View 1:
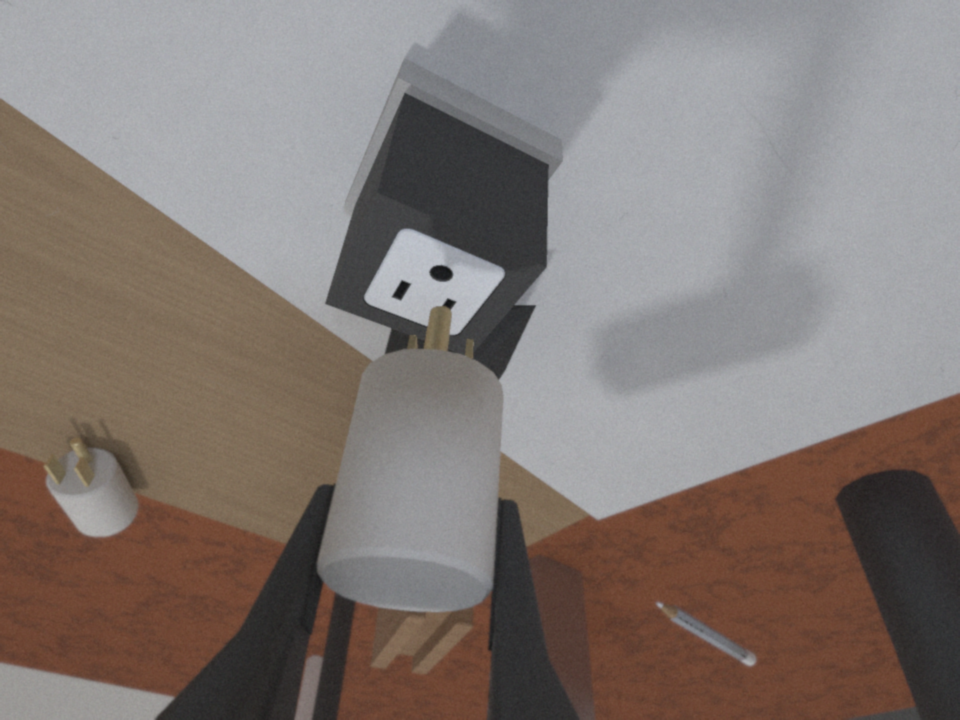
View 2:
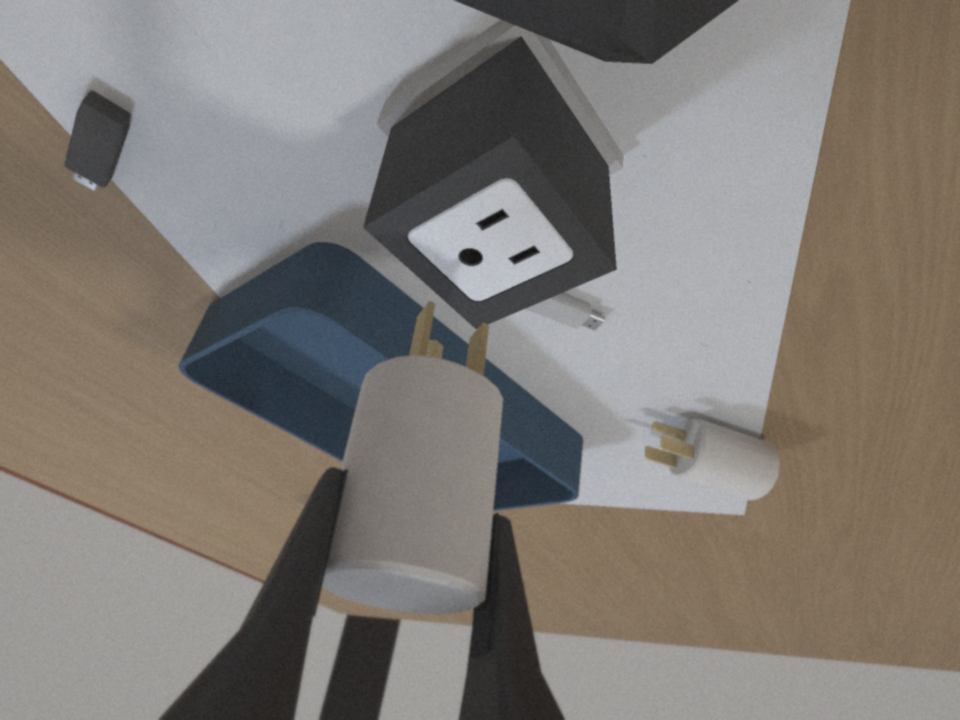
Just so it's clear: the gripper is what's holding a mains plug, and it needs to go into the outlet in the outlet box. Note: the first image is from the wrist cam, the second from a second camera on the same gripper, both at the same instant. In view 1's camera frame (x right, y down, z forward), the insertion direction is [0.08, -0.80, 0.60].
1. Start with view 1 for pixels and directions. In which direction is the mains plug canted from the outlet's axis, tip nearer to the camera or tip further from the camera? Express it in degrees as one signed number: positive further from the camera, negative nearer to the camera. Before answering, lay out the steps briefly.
If it were straight, the mains plug would be seen about 51° from end-on
It's seen about 49° from end-on
Its back end leans 51 - 49 = 2° nearer to the camera, so its tip points further from the camera
Answer: 2
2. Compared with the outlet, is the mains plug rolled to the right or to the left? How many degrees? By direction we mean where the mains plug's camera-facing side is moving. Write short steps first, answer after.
Across its tip, its midline runs from (409, 327) to (473, 332)
Matched to the outlet, that would run from (411, 318) to (470, 341)
So it's rolled about 25° to the left
Answer: 25° left
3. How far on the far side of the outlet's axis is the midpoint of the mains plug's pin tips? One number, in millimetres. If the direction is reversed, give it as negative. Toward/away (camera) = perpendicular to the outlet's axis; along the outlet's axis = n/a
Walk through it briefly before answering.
View 1: tip at (441, 330), outlet at (431, 287)
View 2: tip at (443, 331), outlet at (490, 247)
Let g be the gap along the axis, d the offset away from view 1's camera, and s the offset to the right in view 1
s ≈ 3.8 mm
In view 1 it looks 8.8 mm out along the axis: 0.74 g + 0.68 d - 0.01 s = 8.8
In view 2 it looks 19.3 mm out along the axis: 0.68 g - 0.62 d - 0.39 s = 19.3
Solving: g = 21.3 mm, d = -10.2 mm
Answer: -10.2
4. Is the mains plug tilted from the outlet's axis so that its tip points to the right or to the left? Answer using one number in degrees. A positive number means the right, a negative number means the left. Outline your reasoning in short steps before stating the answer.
Tip at (441, 330)
50 mm back along its center line: (409, 549)
If it were straight, that would be at (408, 553)
The difference has a component of 0.2 px to the right
At about 5.86 px/mm, that's 0.2 / 5.86 = 0.0 mm
Its back end leans asin(0.0 / 50) = 0° that way
Answer: 0
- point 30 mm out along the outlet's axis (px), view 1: (415, 385)
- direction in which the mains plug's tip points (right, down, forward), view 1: [0.07, -0.78, 0.63]
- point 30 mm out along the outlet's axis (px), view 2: (480, 348)
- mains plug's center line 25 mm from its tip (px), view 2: (426, 431)
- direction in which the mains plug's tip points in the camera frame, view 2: [0.10, -0.81, 0.57]
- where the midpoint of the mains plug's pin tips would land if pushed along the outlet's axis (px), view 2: (453, 263)
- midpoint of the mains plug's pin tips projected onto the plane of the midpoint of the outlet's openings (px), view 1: (451, 262)
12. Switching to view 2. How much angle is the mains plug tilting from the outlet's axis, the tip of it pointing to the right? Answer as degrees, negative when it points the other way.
1
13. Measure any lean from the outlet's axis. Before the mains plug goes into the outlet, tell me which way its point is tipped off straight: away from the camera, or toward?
Toward
